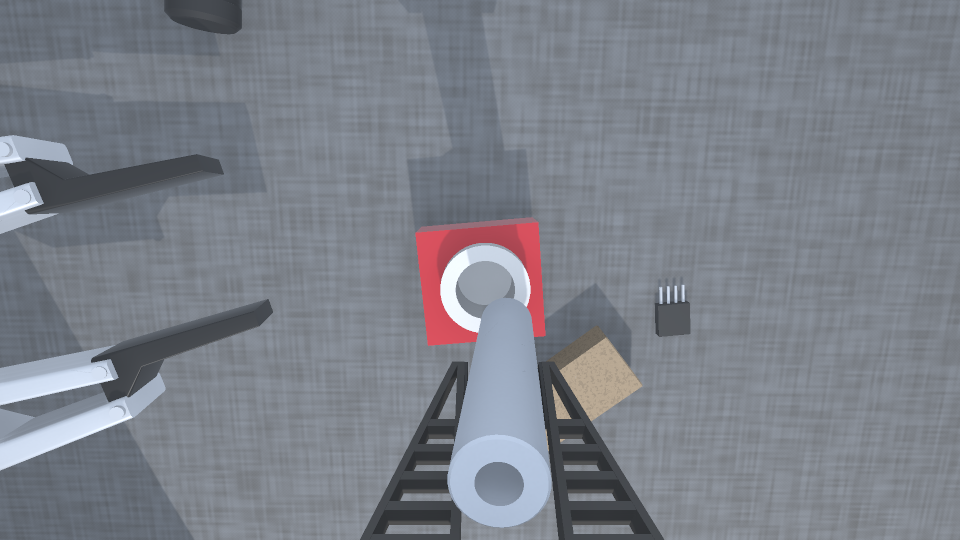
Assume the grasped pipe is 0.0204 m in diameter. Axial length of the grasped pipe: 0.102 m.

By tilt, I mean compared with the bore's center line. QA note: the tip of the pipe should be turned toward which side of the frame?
Left
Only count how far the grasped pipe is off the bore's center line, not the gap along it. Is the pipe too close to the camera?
No.
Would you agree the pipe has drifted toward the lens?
No
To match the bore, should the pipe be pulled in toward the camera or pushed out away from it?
Pulled in
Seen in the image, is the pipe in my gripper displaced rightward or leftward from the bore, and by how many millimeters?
Rightward, 6.8 mm
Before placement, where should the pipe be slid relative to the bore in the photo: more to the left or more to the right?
It should be slid more to the left.
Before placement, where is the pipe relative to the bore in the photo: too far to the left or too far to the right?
It's too far to the right.
